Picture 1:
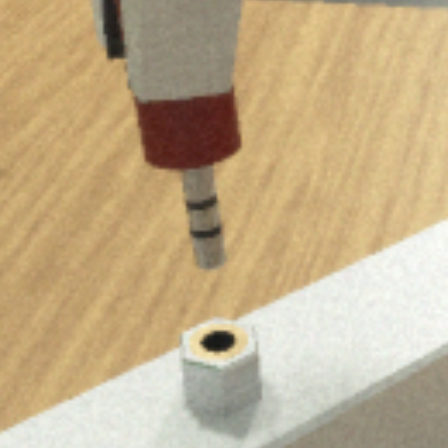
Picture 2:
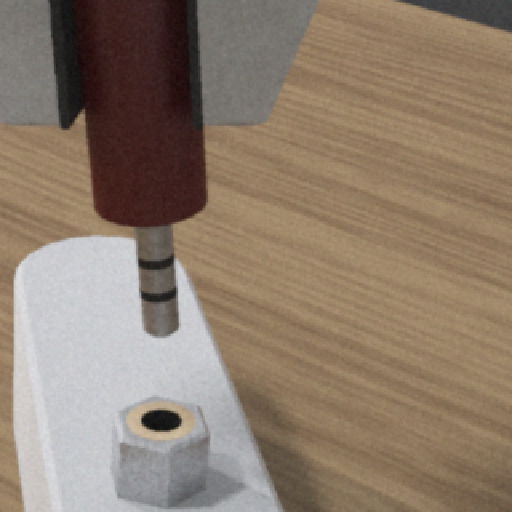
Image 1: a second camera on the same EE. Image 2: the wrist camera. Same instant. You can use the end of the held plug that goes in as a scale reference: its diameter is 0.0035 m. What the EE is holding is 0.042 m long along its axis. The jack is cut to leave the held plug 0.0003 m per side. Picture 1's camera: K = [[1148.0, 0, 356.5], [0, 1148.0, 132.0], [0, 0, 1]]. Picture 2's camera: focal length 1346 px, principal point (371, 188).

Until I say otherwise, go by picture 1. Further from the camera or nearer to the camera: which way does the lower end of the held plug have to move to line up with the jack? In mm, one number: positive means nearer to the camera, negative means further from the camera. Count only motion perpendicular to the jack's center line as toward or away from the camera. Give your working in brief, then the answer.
Picture 1: bottom at (211, 265), jack at (218, 341)
Picture 2: bottom at (161, 331), jack at (161, 420)
Let g be the gap along the axis, d the offset away from picture 1's camera, and s the offset to the right in picture 1
s ≈ -0.1 mm
In picture 1 it looks 8.4 mm out along the axis: 0.79 g + 0.61 d = 8.4
In picture 2 it looks -0.5 mm across the axis (right is positive): -0.94 d + 0.33 s = -0.5
Solving: g = 10.2 mm, d = 0.5 mm
Final answer: +0.5

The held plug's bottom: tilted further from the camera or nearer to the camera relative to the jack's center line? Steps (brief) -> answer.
Bottom at (211, 265)
10 mm back along its center line: (198, 183)
If it were straight, that would be at (205, 187)
The difference has a component of 4.6 px further from the camera
At about 4.66 px/mm, that's 4.6 / 4.66 = 1.0 mm
Its tail end leans asin(1.0 / 10) = 6° that way, so its bottom points nearer to the camera
Final answer: nearer

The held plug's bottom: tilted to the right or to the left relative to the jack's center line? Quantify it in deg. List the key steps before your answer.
Bottom at (211, 265)
10 mm back along its center line: (198, 183)
If it were straight, that would be at (205, 187)
The difference has a component of 6.5 px to the left
At about 9.43 px/mm, that's 6.5 / 9.43 = 0.7 mm
Its tail end leans asin(0.7 / 10) = 4° that way, so its bottom points to the right
Final answer: 4 degrees right

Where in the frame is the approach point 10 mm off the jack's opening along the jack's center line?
(212, 269)

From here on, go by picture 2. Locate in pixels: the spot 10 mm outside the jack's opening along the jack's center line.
(166, 333)

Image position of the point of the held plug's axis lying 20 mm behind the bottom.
(146, 141)

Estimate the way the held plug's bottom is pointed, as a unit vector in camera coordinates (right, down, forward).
[0.00, 0.90, 0.44]

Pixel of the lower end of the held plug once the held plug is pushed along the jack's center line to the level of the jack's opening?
(156, 420)

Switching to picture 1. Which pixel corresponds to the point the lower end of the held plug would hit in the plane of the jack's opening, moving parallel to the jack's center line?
(217, 339)
